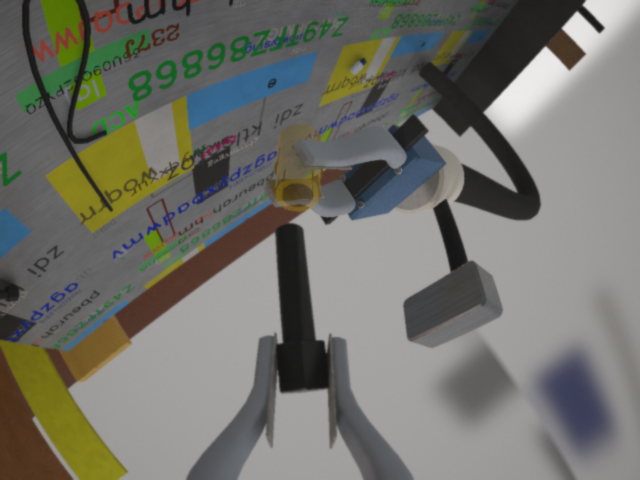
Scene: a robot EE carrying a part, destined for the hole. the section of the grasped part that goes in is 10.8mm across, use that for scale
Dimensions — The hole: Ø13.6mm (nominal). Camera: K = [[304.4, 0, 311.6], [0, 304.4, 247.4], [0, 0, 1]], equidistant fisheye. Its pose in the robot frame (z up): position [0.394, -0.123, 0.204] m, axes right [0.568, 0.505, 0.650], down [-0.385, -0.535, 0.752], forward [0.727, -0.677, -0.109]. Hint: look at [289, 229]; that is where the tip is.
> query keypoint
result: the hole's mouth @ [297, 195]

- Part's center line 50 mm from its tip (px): [301, 364]
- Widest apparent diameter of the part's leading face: 23 px
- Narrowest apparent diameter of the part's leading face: 12 px
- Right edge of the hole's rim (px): [313, 196]
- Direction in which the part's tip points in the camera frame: [-0.11, -0.87, 0.49]
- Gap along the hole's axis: 19.4 mm
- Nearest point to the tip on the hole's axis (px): [295, 229]
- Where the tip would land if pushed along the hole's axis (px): [291, 195]
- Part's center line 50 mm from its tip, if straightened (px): [281, 359]
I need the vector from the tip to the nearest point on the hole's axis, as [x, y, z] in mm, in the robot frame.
[1.4, 0.9, 1.7]
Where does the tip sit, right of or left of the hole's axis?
Left
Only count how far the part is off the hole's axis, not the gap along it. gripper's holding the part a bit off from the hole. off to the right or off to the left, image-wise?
to the left
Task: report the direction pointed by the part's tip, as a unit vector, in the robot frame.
[0.63, 0.08, -0.77]
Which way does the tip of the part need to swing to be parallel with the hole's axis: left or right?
Right
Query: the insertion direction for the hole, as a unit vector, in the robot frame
[0.76, 0.00, -0.66]
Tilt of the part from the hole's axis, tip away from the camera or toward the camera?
Toward
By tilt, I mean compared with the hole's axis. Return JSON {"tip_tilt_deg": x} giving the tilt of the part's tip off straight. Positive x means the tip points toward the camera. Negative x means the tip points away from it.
{"tip_tilt_deg": 8}
